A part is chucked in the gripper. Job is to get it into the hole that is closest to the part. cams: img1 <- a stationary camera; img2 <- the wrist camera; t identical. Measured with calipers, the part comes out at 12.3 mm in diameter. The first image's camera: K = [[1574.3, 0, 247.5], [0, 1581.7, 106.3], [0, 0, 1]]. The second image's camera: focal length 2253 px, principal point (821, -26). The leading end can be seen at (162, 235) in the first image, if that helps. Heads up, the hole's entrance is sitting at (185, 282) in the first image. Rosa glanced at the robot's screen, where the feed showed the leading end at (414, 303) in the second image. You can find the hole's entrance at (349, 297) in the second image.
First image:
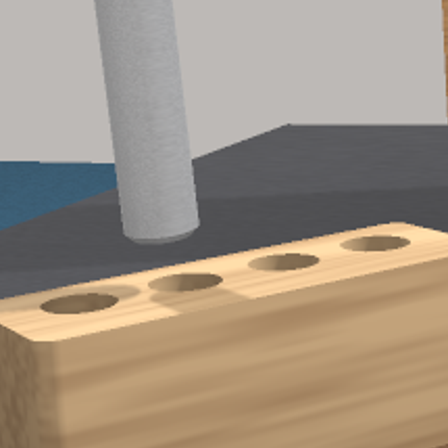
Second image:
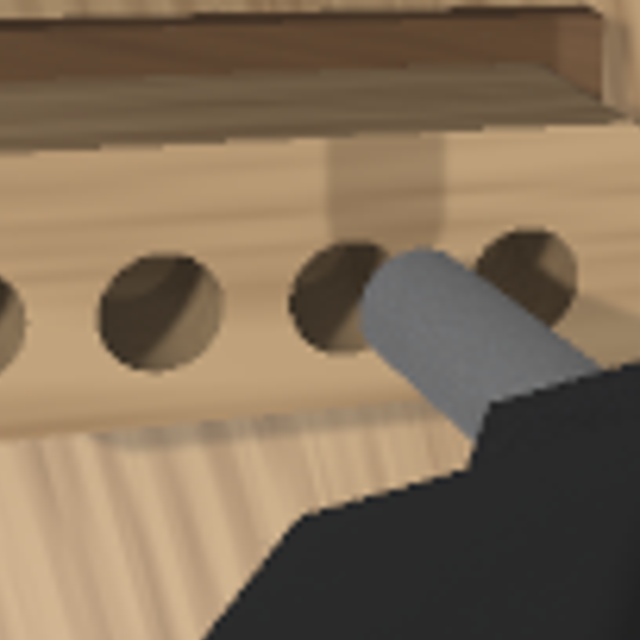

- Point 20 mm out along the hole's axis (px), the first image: (176, 162)
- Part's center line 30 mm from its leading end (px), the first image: (139, 52)
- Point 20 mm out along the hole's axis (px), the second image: (400, 359)
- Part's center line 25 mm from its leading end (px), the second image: (504, 378)
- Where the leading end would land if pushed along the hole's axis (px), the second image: (391, 278)
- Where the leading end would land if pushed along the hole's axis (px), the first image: (166, 288)
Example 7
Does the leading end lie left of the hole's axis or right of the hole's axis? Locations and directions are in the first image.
Left
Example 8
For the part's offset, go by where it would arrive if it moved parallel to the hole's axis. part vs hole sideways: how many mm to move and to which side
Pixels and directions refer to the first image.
3.2 mm, right
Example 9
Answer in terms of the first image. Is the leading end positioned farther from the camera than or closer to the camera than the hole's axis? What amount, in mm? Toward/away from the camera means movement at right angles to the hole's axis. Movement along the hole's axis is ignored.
Closer, 3.6 mm
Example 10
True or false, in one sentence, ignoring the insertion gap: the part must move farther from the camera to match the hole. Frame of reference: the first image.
True, it must move farther from the camera.
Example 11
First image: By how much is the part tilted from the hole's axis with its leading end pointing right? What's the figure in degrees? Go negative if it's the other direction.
3
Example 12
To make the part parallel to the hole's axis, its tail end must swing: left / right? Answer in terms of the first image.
Right
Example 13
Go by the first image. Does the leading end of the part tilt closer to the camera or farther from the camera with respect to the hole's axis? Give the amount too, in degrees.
Farther, 3°
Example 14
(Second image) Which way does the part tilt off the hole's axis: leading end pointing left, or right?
Left
